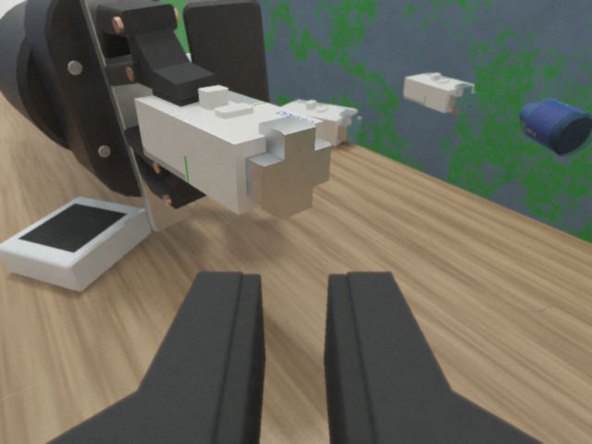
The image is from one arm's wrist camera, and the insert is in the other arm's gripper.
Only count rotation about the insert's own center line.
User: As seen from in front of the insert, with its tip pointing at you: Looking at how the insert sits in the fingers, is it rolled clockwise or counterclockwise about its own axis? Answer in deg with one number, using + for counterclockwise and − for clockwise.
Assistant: -6
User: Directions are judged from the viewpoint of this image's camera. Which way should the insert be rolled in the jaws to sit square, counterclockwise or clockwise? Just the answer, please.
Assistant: counterclockwise
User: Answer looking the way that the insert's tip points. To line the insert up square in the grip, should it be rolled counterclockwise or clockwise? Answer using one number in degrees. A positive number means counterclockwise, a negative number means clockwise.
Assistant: -6
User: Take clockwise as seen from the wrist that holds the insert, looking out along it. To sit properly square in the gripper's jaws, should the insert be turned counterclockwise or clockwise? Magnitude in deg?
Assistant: 6° clockwise
